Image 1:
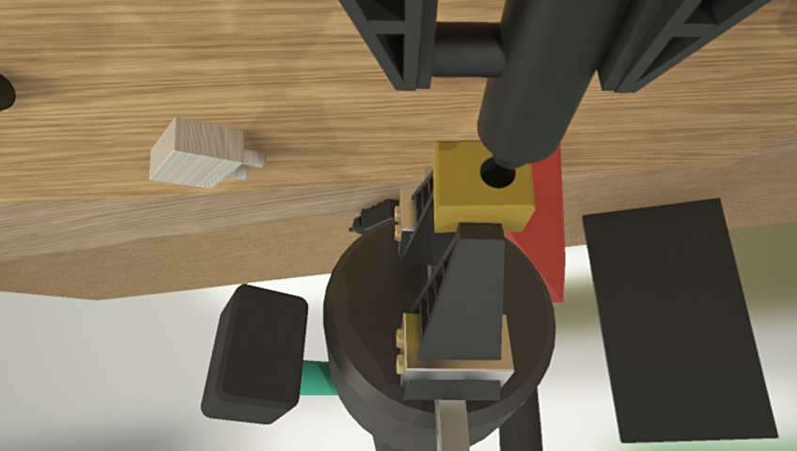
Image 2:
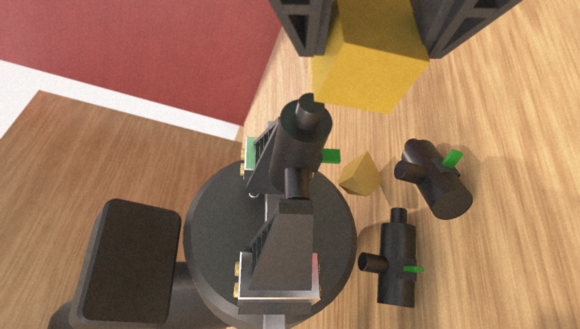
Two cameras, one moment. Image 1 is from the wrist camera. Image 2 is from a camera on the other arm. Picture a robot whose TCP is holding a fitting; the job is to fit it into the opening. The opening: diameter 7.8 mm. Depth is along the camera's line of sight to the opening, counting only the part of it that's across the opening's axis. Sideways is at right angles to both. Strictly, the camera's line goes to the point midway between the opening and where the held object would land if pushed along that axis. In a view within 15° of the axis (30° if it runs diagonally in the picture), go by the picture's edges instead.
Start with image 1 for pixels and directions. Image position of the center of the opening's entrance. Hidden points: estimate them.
(497, 172)
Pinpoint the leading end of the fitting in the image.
(510, 154)
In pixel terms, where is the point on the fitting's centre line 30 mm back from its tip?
(555, 27)
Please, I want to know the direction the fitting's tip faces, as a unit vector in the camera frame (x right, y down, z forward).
[-0.01, 0.46, 0.89]
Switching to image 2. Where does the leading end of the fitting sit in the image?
(311, 102)
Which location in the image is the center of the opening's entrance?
(344, 64)
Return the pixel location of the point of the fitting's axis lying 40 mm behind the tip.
(289, 173)
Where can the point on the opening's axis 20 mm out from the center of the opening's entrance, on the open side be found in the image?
(315, 118)
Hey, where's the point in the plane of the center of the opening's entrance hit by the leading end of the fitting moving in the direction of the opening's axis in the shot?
(332, 62)
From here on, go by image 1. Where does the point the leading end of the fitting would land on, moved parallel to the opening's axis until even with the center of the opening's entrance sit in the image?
(499, 184)
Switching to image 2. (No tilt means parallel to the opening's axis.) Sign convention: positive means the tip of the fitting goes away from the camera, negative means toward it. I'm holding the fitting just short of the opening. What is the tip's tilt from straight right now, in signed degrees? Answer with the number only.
-6
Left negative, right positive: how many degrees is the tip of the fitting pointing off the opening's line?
-6°
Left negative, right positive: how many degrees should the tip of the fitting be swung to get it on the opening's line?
6°
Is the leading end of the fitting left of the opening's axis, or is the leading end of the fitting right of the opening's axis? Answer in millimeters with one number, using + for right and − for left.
-2.8
